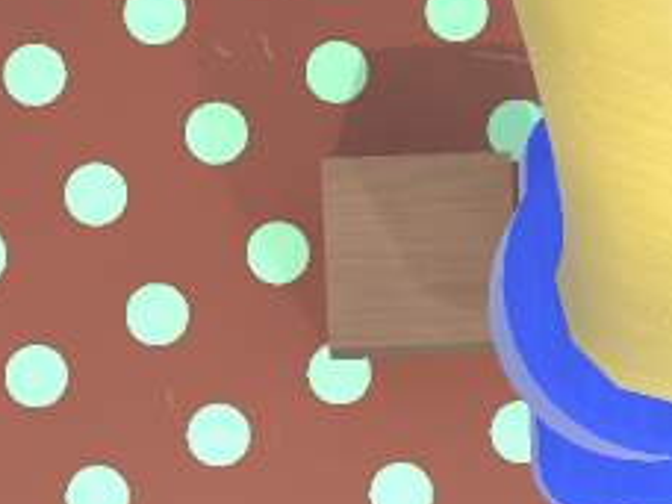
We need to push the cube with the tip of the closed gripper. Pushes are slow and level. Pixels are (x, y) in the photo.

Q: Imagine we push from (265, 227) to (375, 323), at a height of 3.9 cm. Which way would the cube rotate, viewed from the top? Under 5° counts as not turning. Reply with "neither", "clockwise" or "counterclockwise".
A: counterclockwise
